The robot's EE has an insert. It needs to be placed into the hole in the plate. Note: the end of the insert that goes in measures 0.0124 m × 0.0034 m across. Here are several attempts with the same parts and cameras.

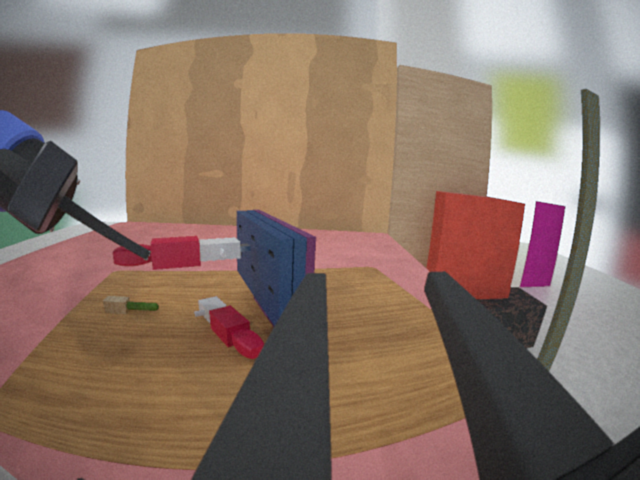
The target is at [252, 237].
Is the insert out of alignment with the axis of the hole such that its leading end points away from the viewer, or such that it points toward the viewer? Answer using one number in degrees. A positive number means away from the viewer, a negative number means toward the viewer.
1
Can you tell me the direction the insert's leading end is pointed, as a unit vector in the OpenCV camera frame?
[0.88, -0.06, 0.47]
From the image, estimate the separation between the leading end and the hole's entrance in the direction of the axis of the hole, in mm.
5

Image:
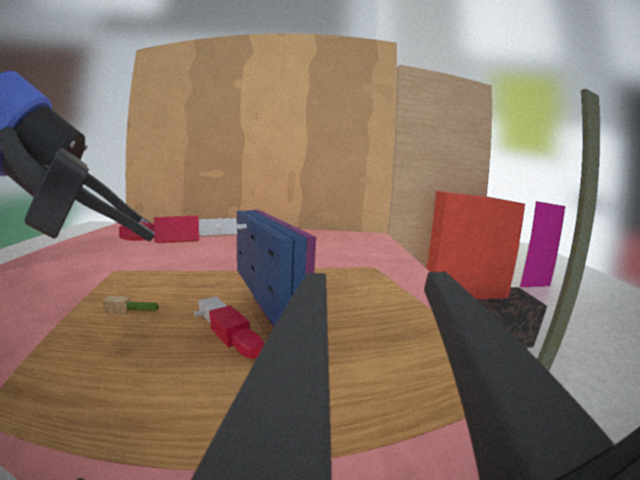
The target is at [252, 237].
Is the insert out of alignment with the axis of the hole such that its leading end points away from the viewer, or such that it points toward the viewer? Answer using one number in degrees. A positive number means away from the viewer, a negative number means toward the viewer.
-2
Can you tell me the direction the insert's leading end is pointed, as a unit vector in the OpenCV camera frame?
[0.90, -0.05, 0.44]
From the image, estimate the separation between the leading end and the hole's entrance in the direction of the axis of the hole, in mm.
3

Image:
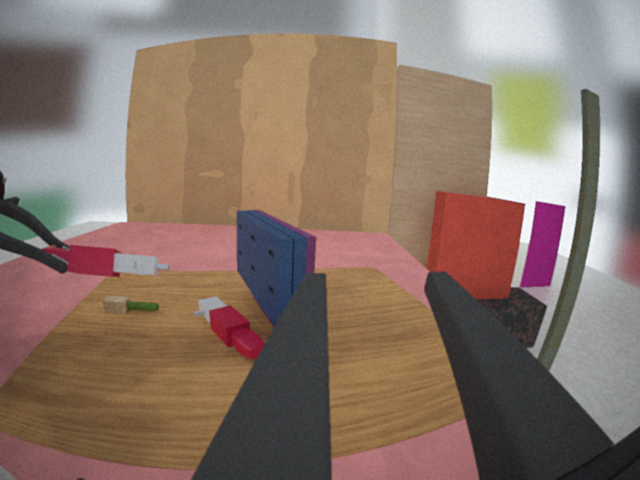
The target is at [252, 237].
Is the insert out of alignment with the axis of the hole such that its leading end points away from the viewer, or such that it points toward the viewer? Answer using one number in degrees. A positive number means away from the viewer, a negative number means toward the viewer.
-3
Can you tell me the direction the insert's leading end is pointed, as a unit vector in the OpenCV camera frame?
[0.91, 0.07, 0.41]
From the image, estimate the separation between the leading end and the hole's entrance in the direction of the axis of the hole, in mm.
66

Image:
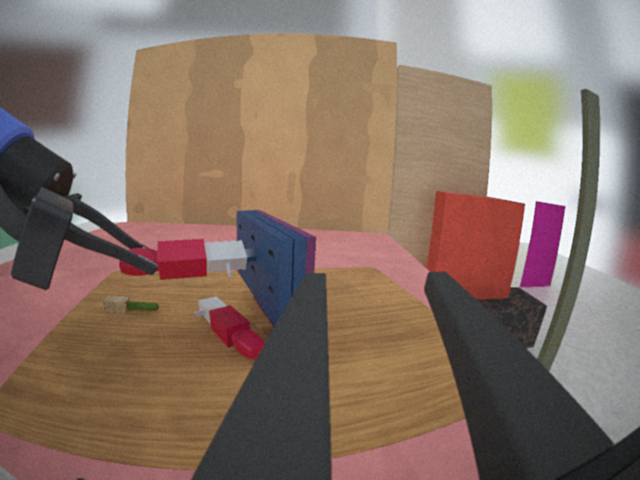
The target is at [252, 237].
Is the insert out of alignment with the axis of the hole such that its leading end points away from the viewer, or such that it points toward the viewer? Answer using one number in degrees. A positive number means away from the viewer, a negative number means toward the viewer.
0
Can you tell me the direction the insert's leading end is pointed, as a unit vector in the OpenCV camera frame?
[0.88, -0.05, 0.47]
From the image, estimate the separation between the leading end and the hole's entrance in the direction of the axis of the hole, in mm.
0
